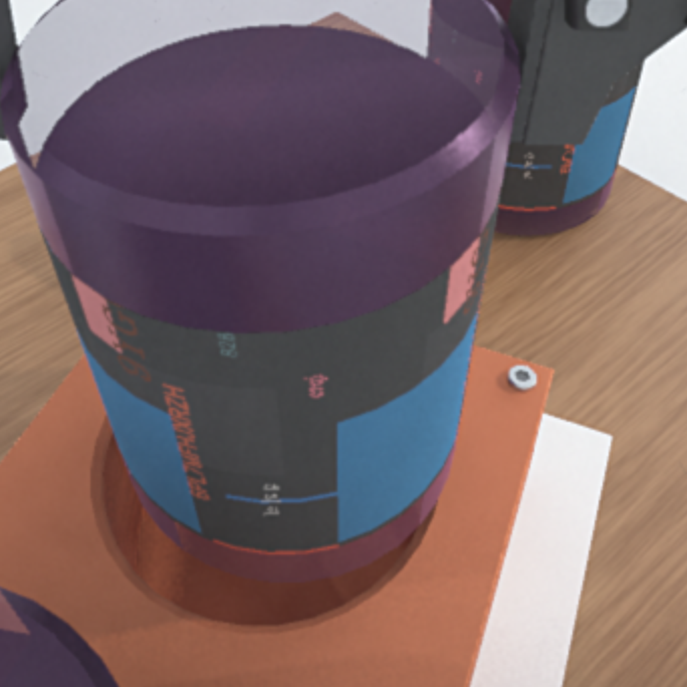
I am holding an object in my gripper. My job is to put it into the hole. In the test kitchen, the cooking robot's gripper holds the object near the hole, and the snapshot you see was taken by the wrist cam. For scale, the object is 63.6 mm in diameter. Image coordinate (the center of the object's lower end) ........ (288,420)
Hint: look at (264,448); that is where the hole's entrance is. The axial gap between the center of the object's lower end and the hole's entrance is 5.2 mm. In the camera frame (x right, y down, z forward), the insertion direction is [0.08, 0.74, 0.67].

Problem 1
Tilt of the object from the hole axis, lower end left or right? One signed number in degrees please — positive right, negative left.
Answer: -1

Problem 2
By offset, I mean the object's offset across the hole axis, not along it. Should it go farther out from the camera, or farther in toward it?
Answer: Farther in toward the camera, 2 mm.

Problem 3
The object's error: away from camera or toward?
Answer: Away from the camera.

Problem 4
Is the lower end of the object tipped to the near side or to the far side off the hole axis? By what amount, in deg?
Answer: far side, 1°

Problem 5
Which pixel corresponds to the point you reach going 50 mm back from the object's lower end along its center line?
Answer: (273,244)

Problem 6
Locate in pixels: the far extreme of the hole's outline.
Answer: (248,322)

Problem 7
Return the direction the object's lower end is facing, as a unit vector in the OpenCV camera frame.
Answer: [0.06, 0.73, 0.69]

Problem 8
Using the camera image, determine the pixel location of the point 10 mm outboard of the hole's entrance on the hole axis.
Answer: (259,420)

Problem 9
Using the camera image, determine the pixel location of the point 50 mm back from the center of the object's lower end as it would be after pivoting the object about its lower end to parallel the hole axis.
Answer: (267,239)

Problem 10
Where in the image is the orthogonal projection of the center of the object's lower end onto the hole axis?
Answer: (262,434)
